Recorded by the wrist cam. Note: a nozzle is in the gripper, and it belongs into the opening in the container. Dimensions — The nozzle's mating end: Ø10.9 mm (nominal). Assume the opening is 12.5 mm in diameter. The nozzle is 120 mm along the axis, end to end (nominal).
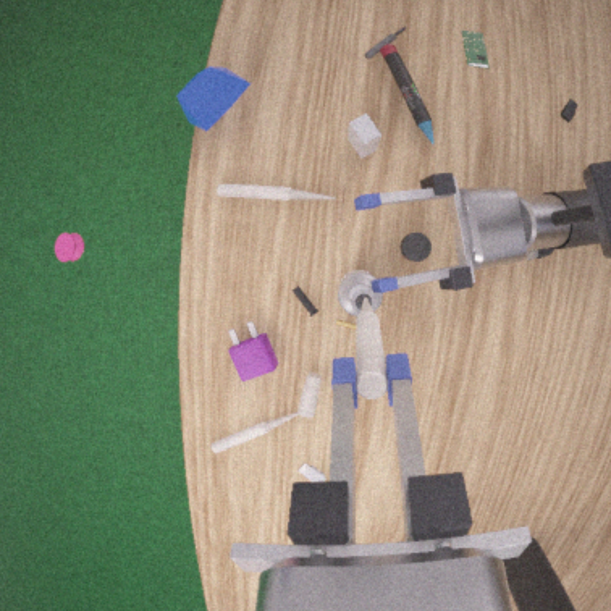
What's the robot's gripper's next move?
Swing the nozzle's rear end 11 degrees up in the image, pivoting on its tip. Shift the nozzle 1 mm left and 4 mm down in the image. Then slide it straight in.
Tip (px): (365, 298)
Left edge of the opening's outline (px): (355, 301)
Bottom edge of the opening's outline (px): (363, 310)
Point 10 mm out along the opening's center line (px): (364, 303)
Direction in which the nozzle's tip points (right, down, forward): [0.05, -0.45, 0.89]
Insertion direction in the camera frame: [0.02, -0.28, 0.96]
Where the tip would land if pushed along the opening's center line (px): (364, 296)
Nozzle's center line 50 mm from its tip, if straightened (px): (370, 308)
